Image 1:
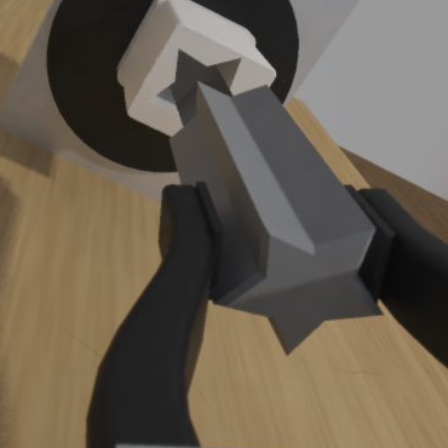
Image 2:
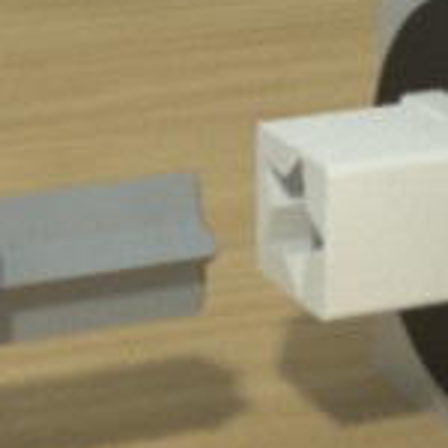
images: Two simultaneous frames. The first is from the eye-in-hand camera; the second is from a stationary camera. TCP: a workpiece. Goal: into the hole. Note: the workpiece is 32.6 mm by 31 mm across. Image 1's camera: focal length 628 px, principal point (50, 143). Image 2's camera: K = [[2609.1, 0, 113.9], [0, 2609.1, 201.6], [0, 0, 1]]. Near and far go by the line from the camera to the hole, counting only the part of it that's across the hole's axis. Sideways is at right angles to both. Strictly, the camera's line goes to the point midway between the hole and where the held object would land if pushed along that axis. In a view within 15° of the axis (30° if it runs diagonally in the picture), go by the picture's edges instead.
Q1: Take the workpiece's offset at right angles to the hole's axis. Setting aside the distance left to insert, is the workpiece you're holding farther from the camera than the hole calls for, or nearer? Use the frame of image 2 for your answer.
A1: Nearer
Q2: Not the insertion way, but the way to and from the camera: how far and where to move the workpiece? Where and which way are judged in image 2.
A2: 3.5 mm farther from the camera
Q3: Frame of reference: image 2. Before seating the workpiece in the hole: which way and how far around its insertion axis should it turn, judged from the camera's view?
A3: clockwise 6°
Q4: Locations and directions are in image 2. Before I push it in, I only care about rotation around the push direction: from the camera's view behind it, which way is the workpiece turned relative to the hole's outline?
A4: Counterclockwise
